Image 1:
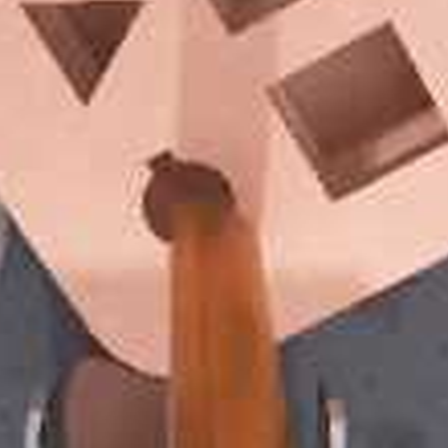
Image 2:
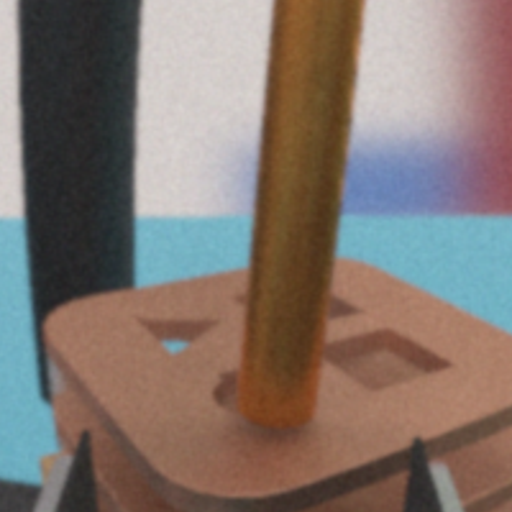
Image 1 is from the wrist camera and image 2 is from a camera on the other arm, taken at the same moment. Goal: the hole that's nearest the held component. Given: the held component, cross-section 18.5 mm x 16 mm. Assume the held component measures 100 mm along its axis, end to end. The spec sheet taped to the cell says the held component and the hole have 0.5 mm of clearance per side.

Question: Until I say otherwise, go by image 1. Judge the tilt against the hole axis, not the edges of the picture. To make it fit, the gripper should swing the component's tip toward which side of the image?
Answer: Right
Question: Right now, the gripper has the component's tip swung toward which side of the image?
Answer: Left
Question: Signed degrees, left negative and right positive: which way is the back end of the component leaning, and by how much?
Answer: +4°
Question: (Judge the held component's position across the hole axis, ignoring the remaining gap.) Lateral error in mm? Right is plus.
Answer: 5.4 mm
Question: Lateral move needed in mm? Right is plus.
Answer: -5.4 mm
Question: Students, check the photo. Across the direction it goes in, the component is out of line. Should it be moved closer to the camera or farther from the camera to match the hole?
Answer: Closer
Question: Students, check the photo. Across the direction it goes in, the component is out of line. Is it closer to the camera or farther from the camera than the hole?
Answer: Farther
